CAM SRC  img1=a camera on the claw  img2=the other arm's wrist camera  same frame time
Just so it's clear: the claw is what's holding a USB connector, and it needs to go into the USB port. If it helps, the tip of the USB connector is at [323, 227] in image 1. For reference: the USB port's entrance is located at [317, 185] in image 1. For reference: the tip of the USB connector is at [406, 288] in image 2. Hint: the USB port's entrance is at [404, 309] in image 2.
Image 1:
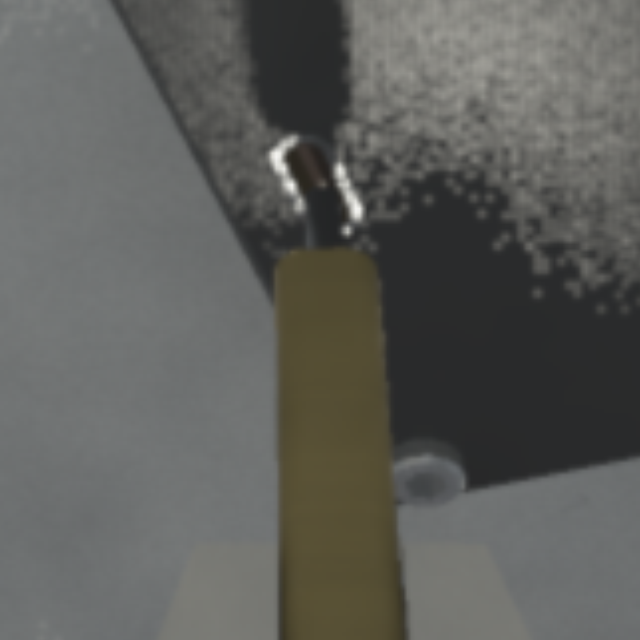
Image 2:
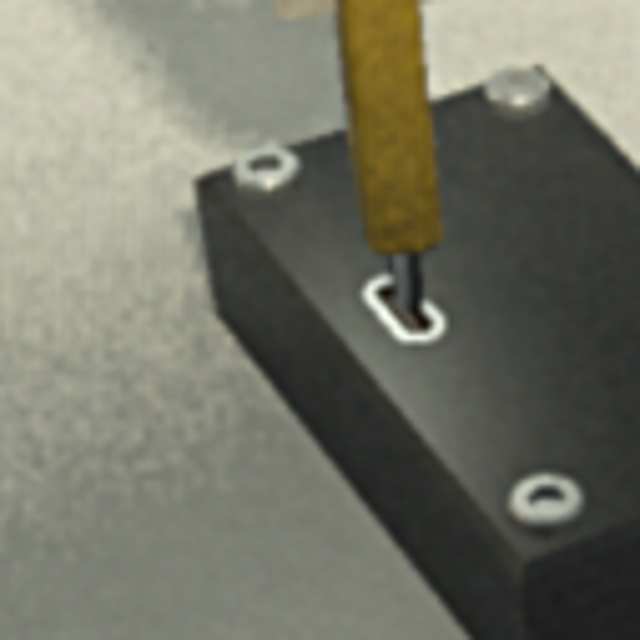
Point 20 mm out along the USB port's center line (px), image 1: [324, 419]
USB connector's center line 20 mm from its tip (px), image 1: [334, 462]
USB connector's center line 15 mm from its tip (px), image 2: [391, 144]
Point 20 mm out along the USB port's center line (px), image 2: [382, 122]
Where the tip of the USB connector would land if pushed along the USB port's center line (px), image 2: [409, 315]
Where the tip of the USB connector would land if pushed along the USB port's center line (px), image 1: [322, 196]
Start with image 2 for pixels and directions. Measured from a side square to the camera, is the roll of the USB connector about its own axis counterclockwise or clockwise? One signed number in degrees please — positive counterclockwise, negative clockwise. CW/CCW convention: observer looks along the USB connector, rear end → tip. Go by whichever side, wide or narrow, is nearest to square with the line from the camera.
4.7
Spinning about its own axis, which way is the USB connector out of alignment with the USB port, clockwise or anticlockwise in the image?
It's out clockwise.
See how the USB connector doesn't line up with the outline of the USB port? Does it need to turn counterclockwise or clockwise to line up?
counterclockwise
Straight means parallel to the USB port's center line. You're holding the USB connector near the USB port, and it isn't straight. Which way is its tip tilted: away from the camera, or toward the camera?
toward
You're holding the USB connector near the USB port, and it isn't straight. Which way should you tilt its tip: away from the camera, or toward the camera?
away
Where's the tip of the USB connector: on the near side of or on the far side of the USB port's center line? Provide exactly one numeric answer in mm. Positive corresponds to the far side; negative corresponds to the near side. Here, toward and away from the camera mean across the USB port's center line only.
-1.0
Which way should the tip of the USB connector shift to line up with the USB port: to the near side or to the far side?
Far side
